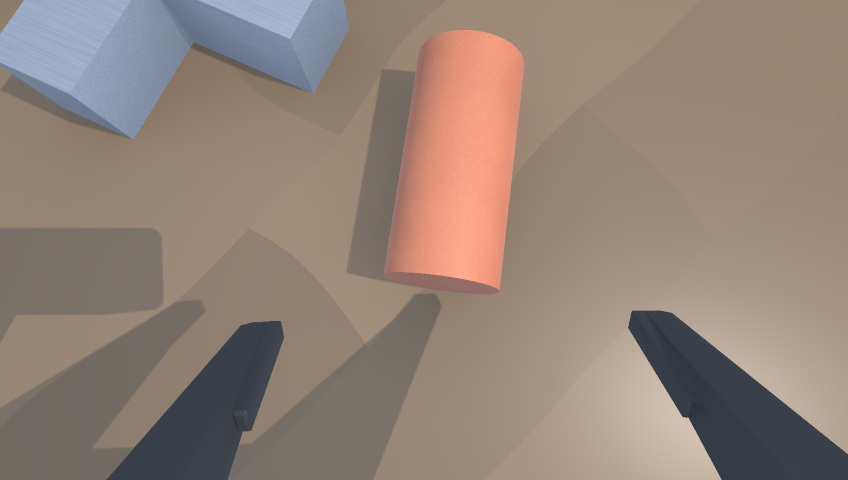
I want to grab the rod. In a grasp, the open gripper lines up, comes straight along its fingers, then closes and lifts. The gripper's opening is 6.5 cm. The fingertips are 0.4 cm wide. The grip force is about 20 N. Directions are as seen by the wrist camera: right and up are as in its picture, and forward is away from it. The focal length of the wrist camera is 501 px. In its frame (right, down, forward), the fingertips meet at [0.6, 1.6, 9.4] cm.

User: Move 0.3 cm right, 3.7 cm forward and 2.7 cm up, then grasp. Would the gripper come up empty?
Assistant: Yes.

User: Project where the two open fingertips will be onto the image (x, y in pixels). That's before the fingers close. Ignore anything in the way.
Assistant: [333, 199] and [581, 193]

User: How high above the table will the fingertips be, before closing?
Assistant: 3.7 cm
